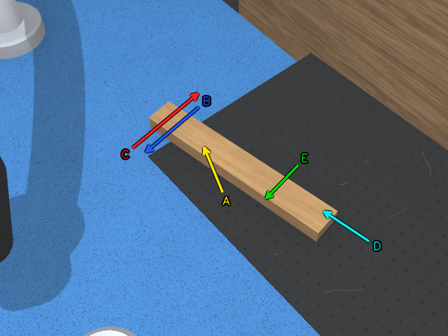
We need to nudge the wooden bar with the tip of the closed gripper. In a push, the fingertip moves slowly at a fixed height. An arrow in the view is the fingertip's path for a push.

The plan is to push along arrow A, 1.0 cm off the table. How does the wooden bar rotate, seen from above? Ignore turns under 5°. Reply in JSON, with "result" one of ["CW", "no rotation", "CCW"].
{"result": "CW"}
